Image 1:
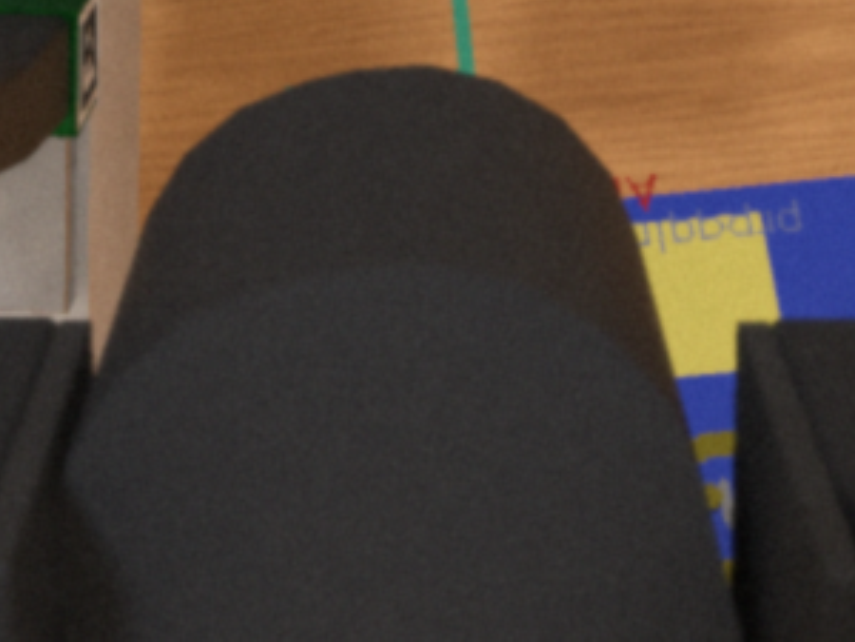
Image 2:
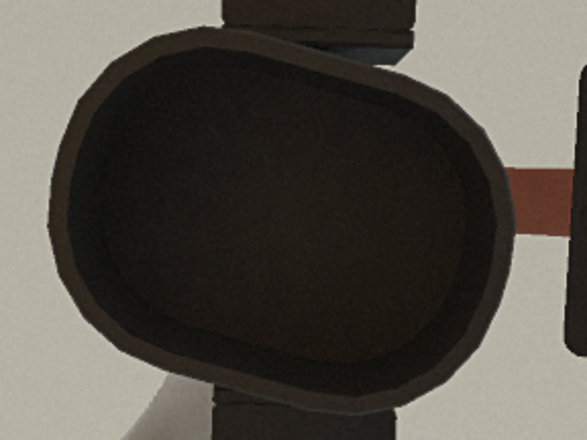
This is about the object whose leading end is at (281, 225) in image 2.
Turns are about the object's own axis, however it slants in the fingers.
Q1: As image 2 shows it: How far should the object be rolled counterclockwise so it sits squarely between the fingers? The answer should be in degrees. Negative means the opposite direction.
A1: 14
